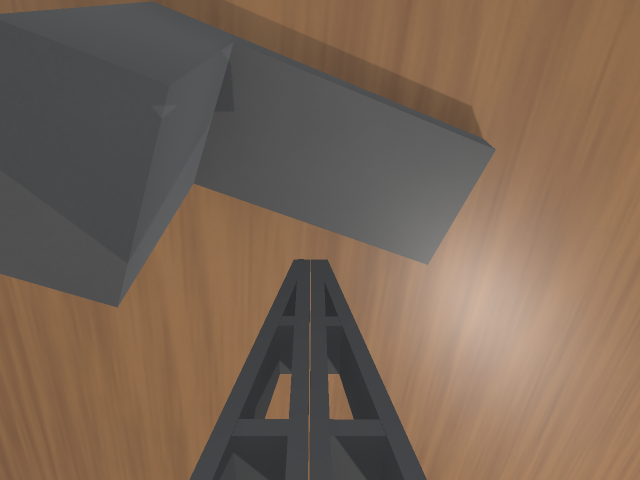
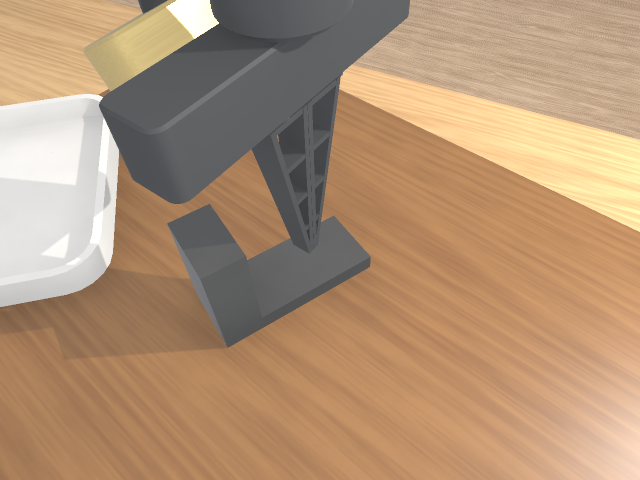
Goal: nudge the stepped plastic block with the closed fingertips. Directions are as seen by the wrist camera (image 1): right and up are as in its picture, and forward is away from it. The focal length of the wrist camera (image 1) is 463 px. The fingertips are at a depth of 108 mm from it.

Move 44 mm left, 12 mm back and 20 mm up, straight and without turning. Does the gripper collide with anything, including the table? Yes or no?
Yes

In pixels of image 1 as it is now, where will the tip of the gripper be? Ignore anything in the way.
(95, 187)
